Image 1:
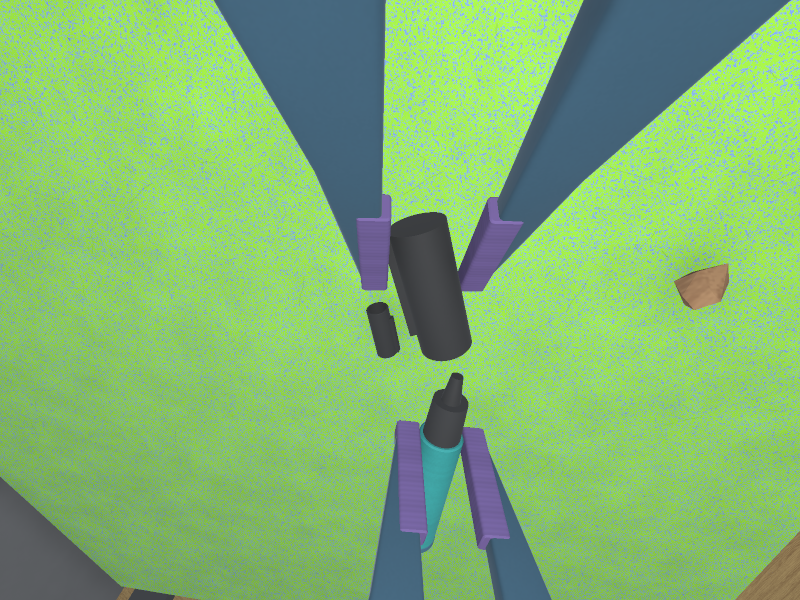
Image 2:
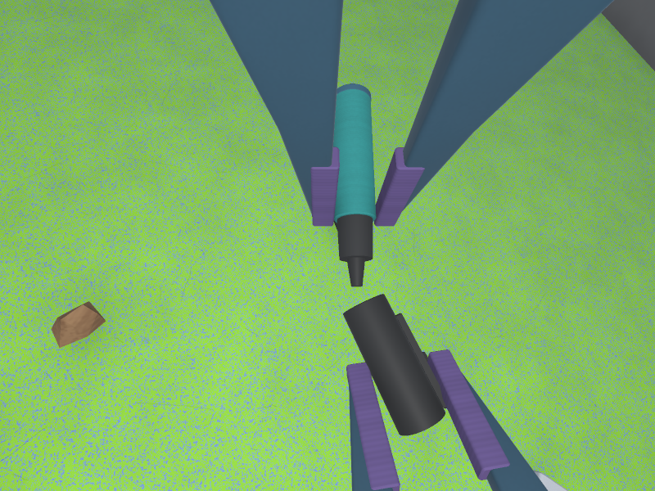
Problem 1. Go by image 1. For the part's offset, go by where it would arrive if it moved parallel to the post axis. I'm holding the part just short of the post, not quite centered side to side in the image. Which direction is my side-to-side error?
Leftward.

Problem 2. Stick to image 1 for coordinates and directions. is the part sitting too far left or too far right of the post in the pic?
too far left

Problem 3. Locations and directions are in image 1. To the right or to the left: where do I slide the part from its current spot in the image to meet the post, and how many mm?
To the right, 6.5 mm

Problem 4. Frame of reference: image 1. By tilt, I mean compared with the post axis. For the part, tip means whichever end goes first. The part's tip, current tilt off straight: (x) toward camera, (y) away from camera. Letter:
y

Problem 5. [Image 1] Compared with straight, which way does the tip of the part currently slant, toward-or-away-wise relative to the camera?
Away from the camera

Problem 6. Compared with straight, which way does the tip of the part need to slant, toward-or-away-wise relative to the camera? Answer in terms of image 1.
Toward the camera

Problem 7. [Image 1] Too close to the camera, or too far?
Too far.

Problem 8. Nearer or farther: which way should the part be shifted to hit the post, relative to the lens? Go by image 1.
Nearer

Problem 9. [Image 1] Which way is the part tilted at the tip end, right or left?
Right

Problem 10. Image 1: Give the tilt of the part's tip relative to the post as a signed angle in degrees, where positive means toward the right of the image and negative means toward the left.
+21.6°
